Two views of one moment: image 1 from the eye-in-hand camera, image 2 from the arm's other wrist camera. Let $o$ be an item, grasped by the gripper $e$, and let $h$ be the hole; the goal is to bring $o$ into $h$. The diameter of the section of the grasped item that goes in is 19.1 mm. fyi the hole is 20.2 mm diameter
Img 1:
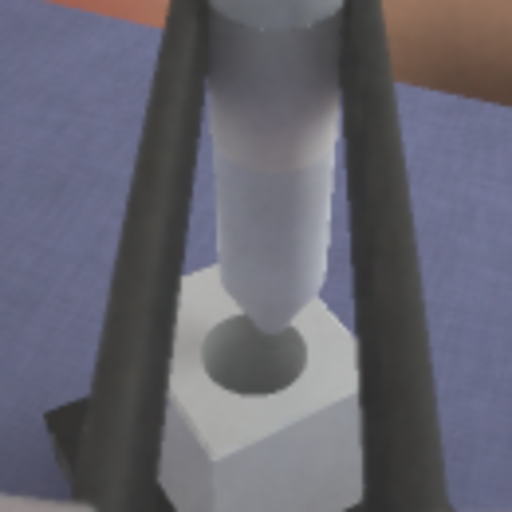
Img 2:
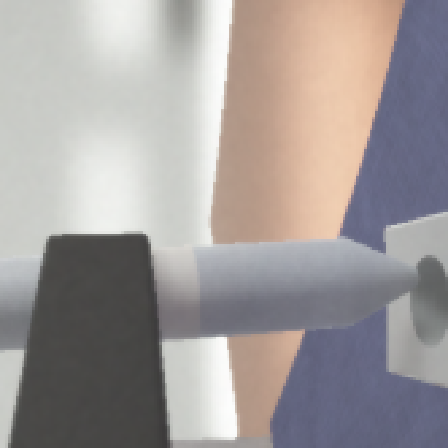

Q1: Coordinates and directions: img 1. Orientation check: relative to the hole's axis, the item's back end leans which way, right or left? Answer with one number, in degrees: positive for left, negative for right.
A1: +1

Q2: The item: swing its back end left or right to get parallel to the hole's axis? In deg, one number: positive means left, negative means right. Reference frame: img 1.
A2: -1

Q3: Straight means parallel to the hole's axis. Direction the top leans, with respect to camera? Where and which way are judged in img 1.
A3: Toward the camera.

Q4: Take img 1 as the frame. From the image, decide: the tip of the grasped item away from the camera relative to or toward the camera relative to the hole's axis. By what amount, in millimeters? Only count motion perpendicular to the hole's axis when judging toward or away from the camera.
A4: Away, 5.2 mm
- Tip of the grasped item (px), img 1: [271, 325]
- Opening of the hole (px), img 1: [254, 353]
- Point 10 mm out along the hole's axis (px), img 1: [254, 320]
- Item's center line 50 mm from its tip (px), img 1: [273, 135]
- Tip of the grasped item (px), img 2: [414, 277]
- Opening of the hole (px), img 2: [429, 301]
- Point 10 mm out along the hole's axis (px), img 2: [389, 302]
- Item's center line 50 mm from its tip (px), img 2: [199, 292]
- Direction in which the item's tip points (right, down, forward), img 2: [1.00, -0.06, 0.01]
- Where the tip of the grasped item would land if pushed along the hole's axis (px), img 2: [423, 277]
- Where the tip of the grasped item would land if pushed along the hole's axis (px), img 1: [271, 332]

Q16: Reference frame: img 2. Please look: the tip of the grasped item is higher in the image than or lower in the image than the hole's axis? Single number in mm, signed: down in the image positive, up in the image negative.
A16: -5.4

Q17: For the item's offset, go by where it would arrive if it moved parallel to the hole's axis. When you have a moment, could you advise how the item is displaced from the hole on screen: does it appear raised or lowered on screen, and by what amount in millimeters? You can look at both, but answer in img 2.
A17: Raised, 5.4 mm

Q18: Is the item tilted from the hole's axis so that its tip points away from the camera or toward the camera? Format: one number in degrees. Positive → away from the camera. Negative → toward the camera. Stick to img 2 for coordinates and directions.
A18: +2
